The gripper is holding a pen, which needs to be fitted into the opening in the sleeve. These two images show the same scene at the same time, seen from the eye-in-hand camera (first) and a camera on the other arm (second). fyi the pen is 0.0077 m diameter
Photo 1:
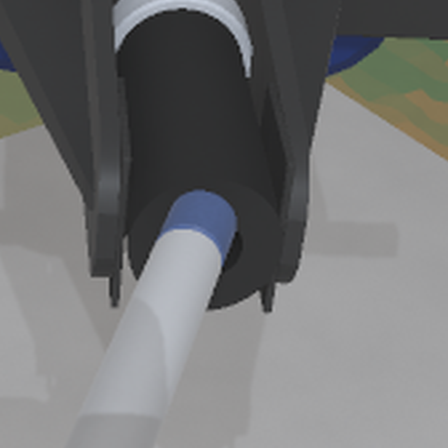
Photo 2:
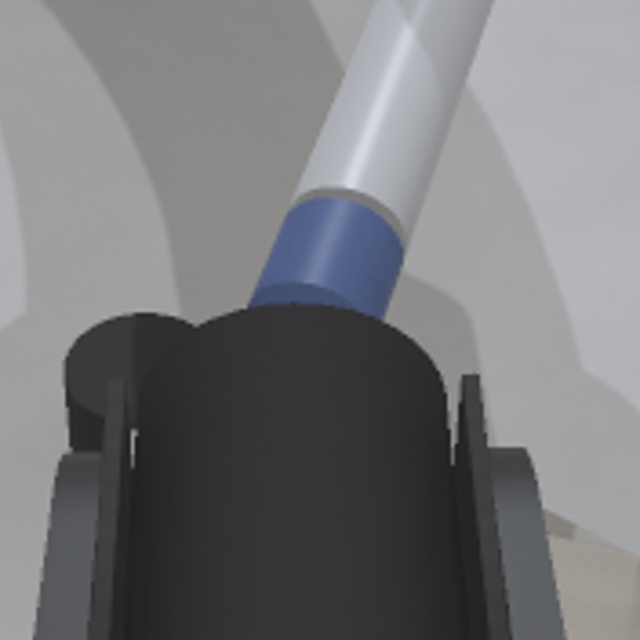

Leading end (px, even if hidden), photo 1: (204, 216)
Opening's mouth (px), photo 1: (205, 247)
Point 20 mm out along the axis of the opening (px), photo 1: (221, 352)
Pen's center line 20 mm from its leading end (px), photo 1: (164, 314)
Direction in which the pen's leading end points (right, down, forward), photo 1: [0.28, -0.61, 0.75]
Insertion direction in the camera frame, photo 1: [-0.01, -0.64, 0.77]
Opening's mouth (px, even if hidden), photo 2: (292, 411)
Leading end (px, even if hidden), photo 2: (304, 343)
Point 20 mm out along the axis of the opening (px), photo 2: (287, 181)
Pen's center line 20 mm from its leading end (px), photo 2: (388, 125)
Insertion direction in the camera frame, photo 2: [0.04, 0.64, -0.77]
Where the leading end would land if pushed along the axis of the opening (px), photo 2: (304, 355)
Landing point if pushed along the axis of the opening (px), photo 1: (203, 212)
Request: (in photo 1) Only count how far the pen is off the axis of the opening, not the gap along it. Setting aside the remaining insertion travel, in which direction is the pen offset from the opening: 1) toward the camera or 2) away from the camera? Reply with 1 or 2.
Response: 1
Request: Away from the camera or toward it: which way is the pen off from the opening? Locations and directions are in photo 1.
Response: toward
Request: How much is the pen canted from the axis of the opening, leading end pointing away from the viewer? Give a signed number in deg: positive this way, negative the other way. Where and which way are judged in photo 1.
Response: 4
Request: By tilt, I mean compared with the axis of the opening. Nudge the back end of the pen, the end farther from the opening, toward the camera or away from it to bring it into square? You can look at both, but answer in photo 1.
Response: Away from it
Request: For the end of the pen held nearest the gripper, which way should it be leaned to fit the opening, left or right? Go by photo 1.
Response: right
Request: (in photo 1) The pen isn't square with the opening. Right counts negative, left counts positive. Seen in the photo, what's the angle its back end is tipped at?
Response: 16°
